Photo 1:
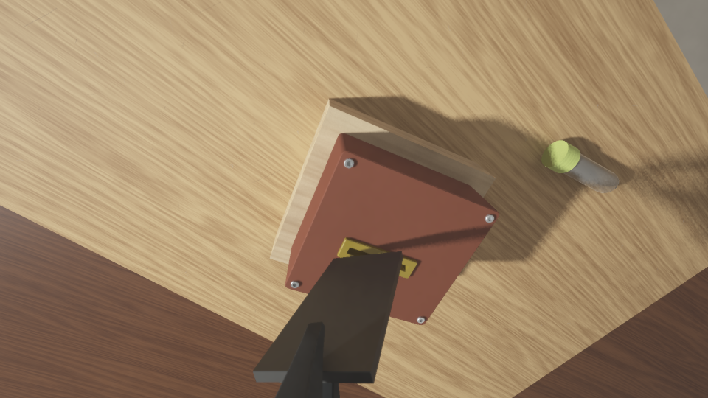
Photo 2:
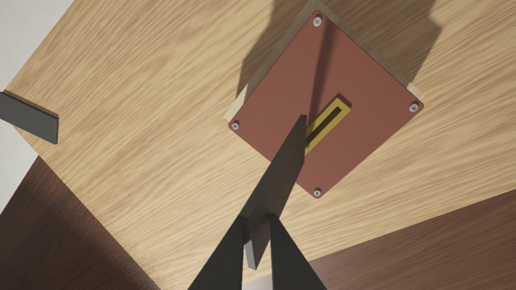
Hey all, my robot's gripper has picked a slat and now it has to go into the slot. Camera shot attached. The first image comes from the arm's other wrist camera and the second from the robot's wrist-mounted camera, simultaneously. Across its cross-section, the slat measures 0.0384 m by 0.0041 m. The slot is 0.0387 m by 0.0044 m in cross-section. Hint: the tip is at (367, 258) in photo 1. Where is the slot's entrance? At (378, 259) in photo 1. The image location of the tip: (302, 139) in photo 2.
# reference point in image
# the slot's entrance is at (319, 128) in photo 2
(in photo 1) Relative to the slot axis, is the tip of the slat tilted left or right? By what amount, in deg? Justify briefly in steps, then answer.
Tip at (367, 258)
50 mm back along its center line: (341, 311)
If it were straight, that would be at (382, 331)
The difference has a component of 34.7 px left
At about 2.51 px/mm, that's 34.7 / 2.51 = 13.8 mm
Its tail end leans asin(13.8 / 50) = 16° that way, so its tip points right
Answer: right, 16°
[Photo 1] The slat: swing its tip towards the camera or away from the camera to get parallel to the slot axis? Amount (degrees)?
towards, 14°
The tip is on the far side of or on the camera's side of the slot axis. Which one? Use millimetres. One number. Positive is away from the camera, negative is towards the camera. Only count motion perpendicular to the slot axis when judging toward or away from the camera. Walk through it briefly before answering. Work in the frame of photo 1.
Photo 1: tip at (367, 258), slot at (378, 259)
Photo 2: tip at (302, 139), slot at (319, 128)
Let g be the gap along the axis, d the offset away from photo 1's camera, and s the offset to the right in photo 1
s ≈ -5.8 mm
In photo 1 it looks -2.4 mm out along the axis: 0.6 g + 0.8 d + 0.02 s = -2.4
In photo 2 it looks -12.3 mm across the axis (right is positive): 0.94 d + 0.35 s = -12.3
Solving: g = 10.8 mm, d = -10.9 mm
Answer: -10.9
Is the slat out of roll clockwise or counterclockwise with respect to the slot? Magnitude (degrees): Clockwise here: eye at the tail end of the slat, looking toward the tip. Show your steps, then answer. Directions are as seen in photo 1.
Across its tip, its midline runs from (334, 261) to (402, 254)
Matched to the slot, that would run from (336, 241) to (399, 275)
So it's rolled about 37° counterclockwise
Answer: counterclockwise, 37°
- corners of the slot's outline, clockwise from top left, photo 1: (349, 247), (408, 266), (405, 272), (346, 253)
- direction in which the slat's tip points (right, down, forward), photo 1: [0.25, -0.25, 0.94]
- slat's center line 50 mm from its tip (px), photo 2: (276, 190)
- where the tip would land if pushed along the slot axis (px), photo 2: (302, 135)
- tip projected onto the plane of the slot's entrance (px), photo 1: (365, 247)
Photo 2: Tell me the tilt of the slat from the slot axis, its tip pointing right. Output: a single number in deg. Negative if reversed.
+17
